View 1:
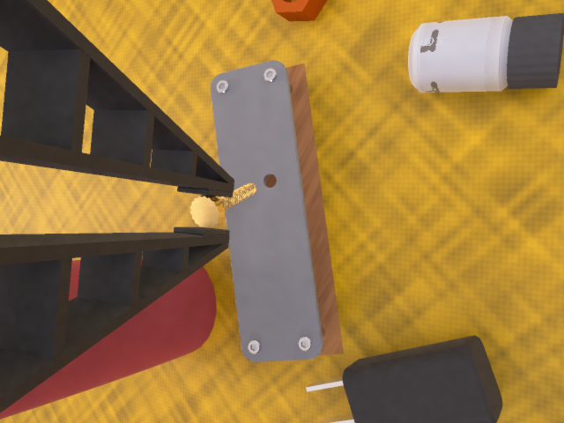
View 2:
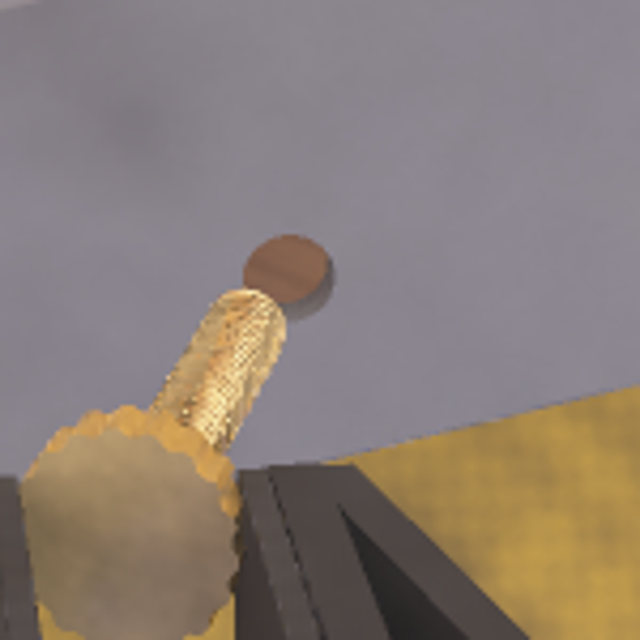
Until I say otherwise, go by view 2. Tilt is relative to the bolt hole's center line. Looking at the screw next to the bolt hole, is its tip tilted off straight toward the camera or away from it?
Its tip is tilted off away from the camera.
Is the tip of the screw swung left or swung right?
It's swung right.
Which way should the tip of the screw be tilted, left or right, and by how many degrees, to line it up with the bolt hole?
Left, 15.7 degrees
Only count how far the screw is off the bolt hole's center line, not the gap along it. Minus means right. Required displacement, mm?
-3 mm
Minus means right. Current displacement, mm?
3 mm
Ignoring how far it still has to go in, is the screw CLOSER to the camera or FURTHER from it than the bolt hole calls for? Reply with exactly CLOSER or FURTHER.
CLOSER
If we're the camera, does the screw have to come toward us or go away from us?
away from us
